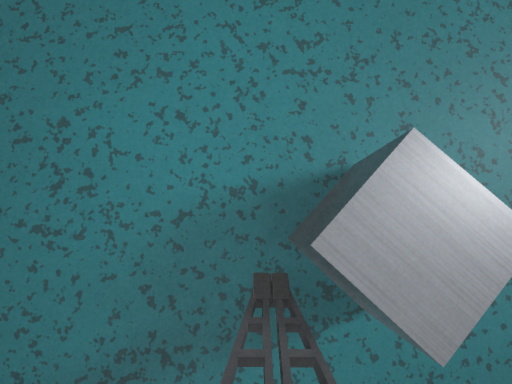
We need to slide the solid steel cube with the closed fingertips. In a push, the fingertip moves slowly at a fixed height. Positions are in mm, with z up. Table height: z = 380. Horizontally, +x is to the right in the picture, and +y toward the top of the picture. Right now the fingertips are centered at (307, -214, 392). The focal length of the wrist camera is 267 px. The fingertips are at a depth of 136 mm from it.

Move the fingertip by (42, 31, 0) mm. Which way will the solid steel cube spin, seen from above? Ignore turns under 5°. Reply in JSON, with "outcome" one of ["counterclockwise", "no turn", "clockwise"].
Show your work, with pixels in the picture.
The push goes from (270, 277) to (349, 216).
In the picture, it goes mostly right.
The center of mass is at (385, 237). Projected to the push's height, it's at (369, 236).
The push's line passes above the center of mass.
Pushing right, above the center of mass, turns it clockwise.
Answer: {"outcome": "clockwise"}

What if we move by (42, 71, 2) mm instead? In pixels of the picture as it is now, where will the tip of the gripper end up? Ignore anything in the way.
(346, 141)

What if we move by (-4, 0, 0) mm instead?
(261, 277)

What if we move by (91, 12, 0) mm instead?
(444, 252)
